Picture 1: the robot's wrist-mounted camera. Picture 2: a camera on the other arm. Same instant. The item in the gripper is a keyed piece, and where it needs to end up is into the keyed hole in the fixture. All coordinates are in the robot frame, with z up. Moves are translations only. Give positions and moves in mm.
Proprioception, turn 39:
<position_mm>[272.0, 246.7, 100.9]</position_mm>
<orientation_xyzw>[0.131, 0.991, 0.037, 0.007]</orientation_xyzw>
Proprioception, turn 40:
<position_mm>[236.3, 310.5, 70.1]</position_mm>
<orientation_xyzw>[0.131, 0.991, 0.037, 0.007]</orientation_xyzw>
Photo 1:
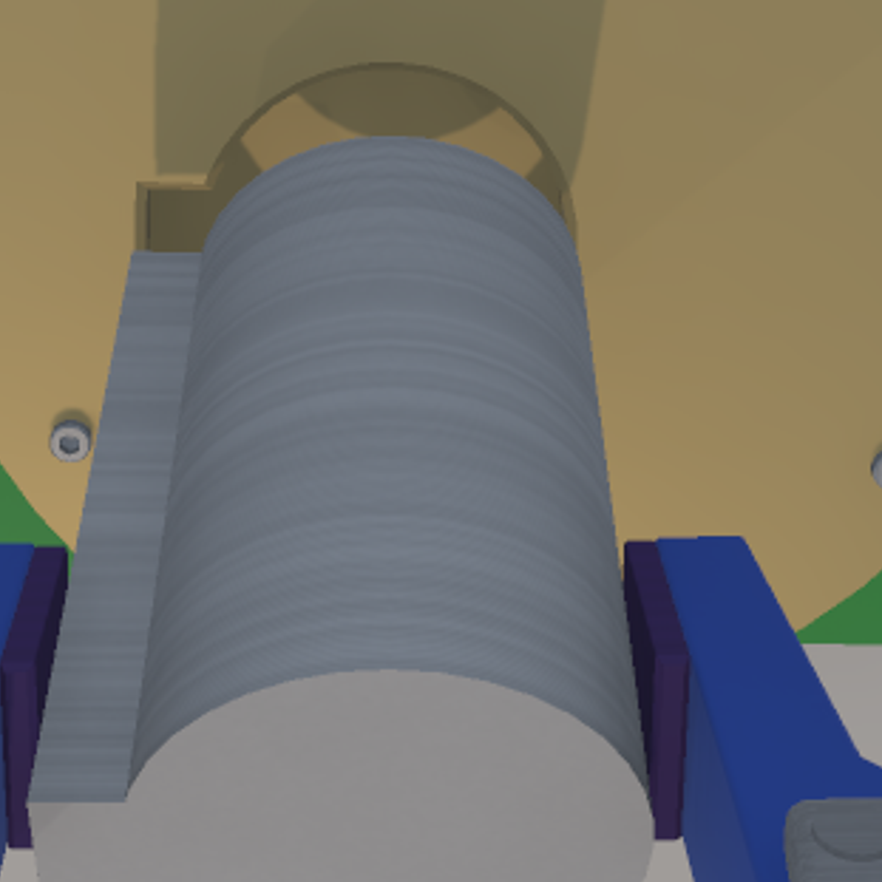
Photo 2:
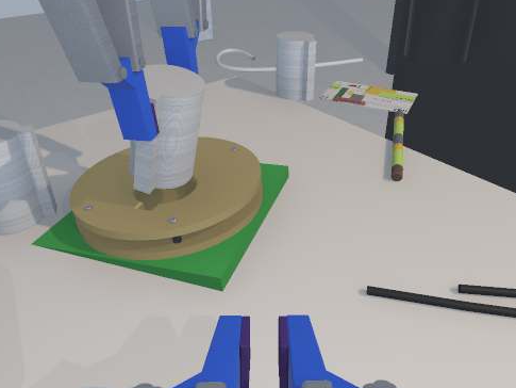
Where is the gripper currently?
[236.3, 310.5, 70.1]
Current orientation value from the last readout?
[0.131, 0.991, 0.037, 0.007]
